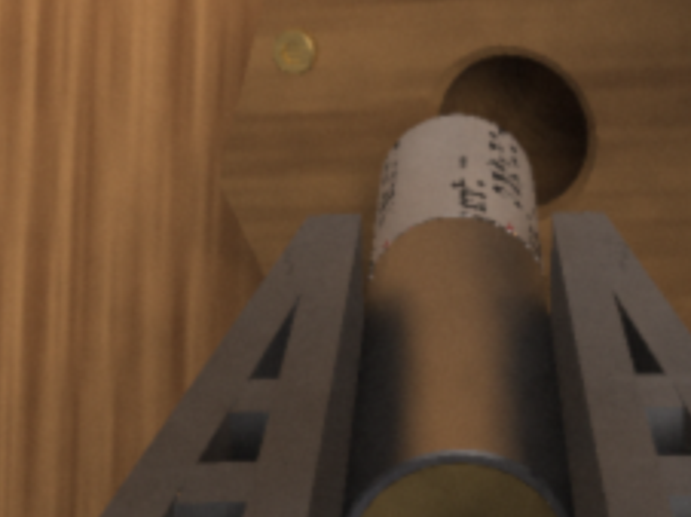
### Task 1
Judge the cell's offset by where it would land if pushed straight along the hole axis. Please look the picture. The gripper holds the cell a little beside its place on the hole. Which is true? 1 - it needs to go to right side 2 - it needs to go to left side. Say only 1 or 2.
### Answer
1
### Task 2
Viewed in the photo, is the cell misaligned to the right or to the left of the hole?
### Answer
Left
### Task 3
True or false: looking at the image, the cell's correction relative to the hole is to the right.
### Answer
True
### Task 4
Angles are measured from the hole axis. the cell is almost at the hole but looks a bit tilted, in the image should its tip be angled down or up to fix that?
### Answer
its tip should be angled down.
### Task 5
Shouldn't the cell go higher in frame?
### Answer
Yes
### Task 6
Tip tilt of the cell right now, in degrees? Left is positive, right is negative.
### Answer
+19°
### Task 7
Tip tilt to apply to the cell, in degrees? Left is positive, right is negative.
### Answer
-19°
